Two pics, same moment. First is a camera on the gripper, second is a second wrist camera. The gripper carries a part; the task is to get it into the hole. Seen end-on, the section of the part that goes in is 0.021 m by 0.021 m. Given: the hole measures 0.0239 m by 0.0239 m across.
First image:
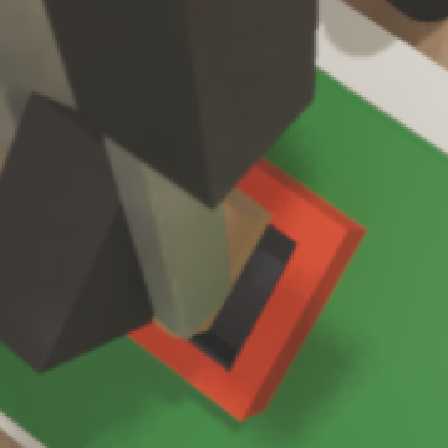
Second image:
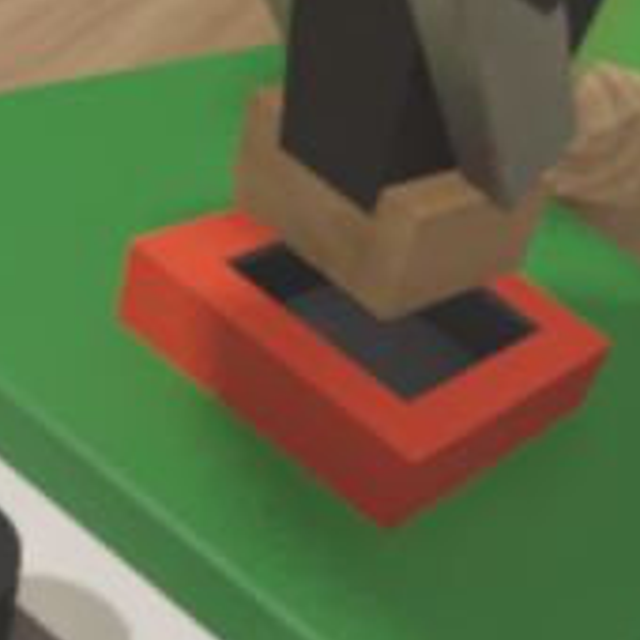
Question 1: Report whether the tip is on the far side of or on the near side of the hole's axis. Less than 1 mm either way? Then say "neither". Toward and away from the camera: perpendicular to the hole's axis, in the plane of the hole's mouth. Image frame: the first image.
near side
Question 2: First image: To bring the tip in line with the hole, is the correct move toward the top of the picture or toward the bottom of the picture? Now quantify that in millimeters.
down, 5.5 mm
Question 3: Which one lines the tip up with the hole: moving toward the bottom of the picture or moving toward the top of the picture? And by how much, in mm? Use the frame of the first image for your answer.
down, 5.5 mm
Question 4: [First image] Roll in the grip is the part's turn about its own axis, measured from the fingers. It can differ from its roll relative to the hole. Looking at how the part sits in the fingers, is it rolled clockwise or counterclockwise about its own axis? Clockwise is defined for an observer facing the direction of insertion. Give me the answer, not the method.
clockwise
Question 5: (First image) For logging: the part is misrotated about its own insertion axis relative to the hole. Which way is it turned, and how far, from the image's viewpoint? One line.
clockwise 3 degrees
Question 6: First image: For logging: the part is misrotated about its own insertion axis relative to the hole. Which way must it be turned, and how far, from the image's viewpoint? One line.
counterclockwise 3 degrees
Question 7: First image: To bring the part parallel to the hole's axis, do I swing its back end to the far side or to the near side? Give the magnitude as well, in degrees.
far side, 1°
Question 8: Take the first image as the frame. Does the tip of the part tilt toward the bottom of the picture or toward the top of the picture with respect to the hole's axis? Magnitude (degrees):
up, 1°
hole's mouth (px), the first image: (205, 269)
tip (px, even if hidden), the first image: (191, 234)
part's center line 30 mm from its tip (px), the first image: (79, 239)
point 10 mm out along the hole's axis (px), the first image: (175, 271)
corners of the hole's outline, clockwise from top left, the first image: (180, 165), (292, 245), (228, 366), (125, 290)
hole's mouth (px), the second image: (391, 296)
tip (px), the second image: (379, 239)
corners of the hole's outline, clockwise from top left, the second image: (231, 262), (379, 210), (536, 327), (406, 397)
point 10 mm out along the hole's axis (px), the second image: (418, 221)
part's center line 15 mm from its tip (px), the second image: (420, 106)
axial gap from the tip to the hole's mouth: 9.8 mm
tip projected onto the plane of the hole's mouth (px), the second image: (354, 315)
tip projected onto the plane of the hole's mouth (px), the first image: (220, 234)
